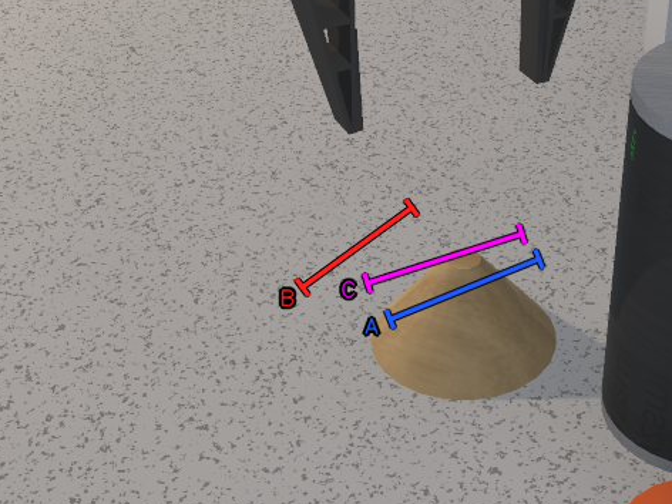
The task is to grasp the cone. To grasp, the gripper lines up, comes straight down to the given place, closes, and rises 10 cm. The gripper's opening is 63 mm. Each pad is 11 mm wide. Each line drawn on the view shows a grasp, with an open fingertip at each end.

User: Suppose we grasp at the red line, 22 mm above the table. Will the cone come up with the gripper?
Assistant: No
